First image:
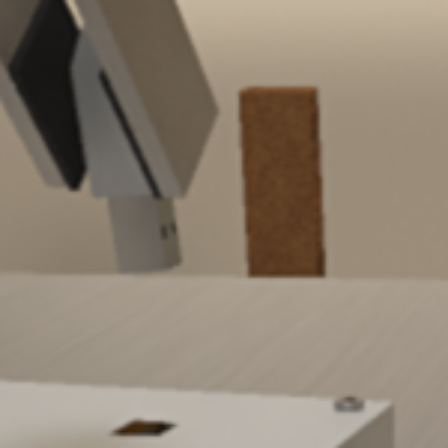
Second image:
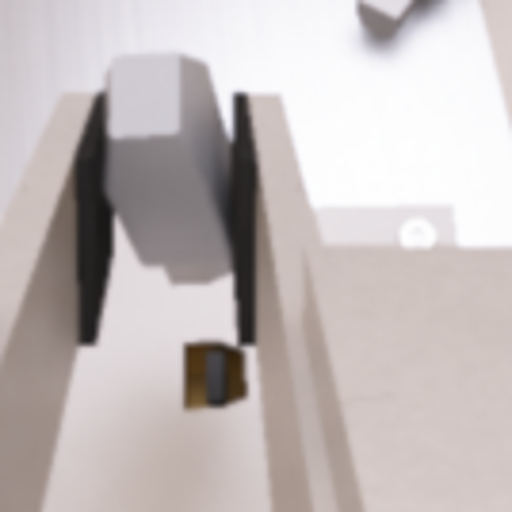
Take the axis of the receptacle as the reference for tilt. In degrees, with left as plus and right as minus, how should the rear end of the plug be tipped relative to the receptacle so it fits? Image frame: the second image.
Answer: -5°
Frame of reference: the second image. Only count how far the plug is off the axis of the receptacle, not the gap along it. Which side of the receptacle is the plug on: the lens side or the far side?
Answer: the far side
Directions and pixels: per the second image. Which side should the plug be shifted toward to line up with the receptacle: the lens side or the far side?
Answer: the lens side
